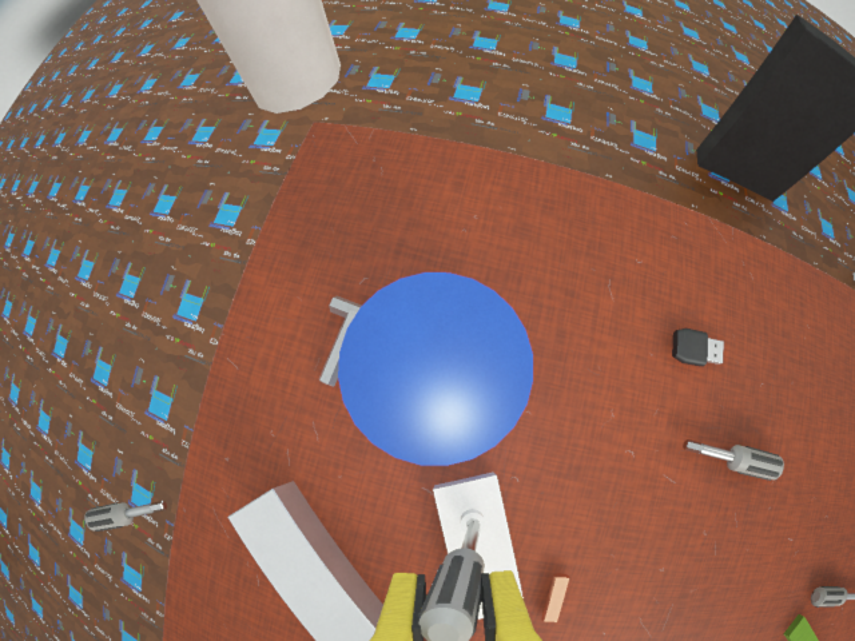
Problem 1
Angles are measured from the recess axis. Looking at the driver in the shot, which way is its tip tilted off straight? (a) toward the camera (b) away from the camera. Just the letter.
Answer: a

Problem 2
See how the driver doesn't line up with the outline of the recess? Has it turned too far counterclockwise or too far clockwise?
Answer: clockwise

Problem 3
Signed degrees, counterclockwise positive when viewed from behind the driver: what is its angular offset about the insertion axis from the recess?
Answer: -11

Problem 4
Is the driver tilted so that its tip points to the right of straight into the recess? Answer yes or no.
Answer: yes
